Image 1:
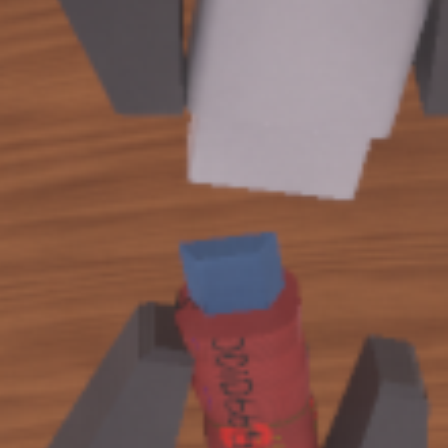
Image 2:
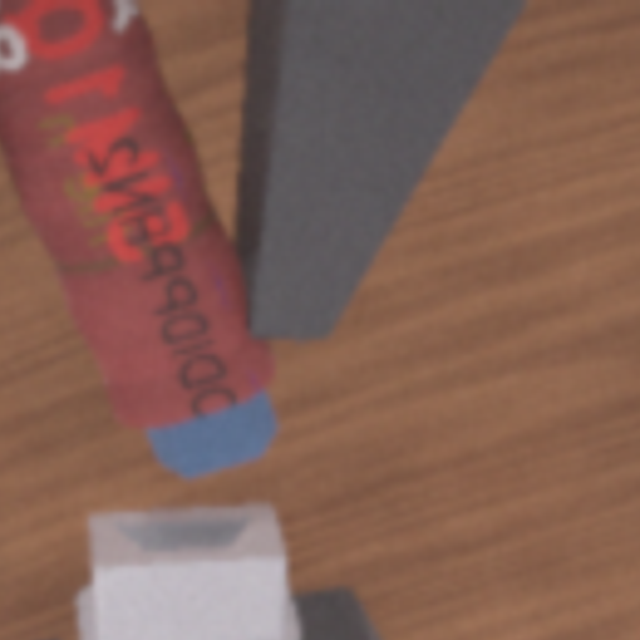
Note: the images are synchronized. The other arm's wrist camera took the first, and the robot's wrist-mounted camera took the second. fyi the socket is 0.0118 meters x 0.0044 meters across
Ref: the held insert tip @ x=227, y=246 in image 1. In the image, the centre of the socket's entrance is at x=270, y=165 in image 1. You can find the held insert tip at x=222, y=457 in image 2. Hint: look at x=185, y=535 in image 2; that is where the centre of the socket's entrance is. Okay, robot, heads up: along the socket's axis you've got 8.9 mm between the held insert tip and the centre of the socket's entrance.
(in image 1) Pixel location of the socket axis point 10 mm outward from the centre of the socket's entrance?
x=252, y=242
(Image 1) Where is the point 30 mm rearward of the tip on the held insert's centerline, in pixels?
x=264, y=443
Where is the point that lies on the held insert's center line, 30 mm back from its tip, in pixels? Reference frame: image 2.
x=86, y=123
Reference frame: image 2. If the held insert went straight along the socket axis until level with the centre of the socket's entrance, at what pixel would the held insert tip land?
x=223, y=549
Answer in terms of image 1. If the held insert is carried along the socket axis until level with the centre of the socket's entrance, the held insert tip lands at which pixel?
x=241, y=177
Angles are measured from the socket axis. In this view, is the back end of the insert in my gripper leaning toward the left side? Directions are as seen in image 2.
Yes
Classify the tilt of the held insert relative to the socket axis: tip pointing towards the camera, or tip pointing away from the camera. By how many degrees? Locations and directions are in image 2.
away, 2°
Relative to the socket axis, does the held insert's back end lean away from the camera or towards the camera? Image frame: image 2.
towards
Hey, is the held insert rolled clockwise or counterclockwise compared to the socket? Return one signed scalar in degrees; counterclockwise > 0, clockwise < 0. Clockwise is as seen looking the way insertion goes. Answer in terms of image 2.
0
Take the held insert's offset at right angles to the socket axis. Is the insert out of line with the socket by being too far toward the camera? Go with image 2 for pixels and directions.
Yes
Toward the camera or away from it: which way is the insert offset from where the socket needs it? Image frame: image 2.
Toward
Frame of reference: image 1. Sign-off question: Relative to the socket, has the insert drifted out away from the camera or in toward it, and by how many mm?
In toward the camera, 2.9 mm
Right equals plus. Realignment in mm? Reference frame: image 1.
2.4 mm
